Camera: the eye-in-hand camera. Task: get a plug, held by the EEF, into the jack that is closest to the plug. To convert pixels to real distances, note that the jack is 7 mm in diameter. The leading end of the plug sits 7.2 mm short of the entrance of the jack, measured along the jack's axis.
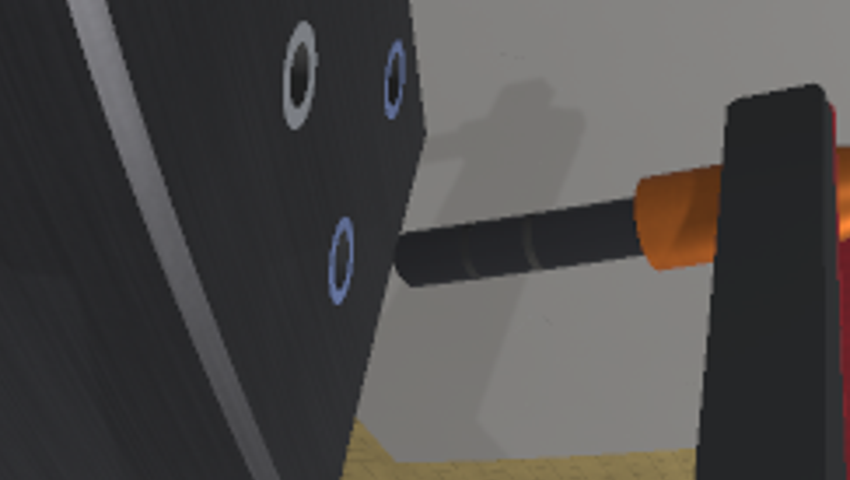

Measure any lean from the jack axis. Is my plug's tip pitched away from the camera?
Yes.
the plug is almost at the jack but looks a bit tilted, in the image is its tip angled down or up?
its tip is angled down.
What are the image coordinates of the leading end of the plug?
(402, 260)
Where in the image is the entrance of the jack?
(341, 260)
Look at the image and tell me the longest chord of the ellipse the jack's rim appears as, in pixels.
61 px
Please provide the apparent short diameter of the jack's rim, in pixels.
15 px
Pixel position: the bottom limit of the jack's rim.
(338, 290)
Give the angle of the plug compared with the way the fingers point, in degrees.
90 deg
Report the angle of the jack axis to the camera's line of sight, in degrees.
76 deg
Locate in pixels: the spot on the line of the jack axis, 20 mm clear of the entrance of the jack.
(514, 280)
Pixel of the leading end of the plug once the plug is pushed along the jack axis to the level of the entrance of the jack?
(341, 252)
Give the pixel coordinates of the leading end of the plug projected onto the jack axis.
(402, 268)
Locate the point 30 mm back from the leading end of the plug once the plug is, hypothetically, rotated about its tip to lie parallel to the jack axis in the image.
(668, 288)
